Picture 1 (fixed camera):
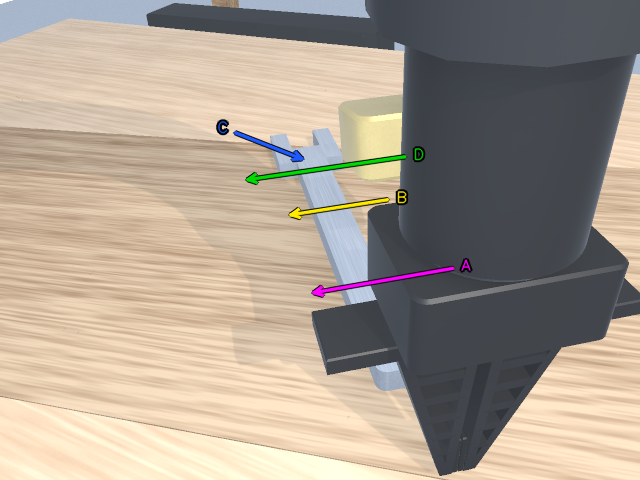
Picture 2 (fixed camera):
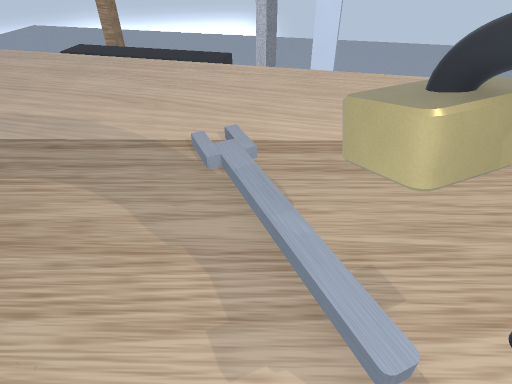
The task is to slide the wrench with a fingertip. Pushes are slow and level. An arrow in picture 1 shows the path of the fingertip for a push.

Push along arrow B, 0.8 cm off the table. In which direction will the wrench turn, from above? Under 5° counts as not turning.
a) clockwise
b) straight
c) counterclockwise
c
